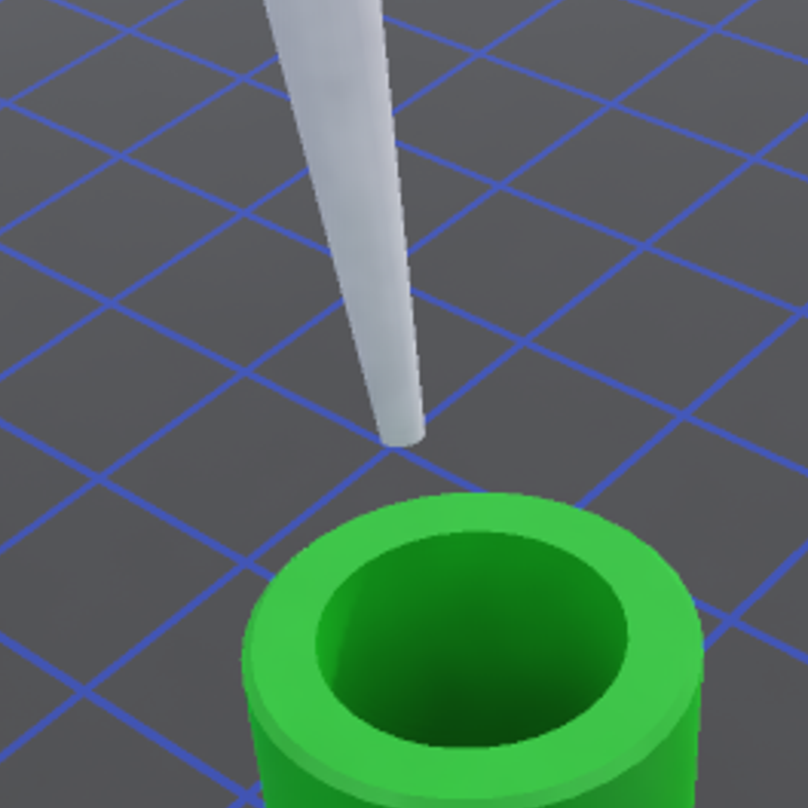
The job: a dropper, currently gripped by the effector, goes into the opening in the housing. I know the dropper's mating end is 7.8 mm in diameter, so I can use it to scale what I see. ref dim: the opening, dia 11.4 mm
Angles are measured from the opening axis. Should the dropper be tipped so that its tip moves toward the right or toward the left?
Its tip should move toward the left.

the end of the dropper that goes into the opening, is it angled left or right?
right

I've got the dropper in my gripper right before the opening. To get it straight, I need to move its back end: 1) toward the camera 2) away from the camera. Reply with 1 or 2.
1

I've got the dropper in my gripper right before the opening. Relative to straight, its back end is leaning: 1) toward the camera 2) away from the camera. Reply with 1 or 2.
2

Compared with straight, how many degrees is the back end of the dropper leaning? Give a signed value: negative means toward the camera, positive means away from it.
+10°

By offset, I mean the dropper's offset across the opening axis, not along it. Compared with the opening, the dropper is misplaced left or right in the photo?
Left

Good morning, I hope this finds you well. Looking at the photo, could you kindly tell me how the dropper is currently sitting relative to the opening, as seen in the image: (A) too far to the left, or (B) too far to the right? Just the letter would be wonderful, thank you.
A

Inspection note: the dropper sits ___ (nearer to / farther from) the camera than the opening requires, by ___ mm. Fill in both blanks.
Farther from, 3.6 mm
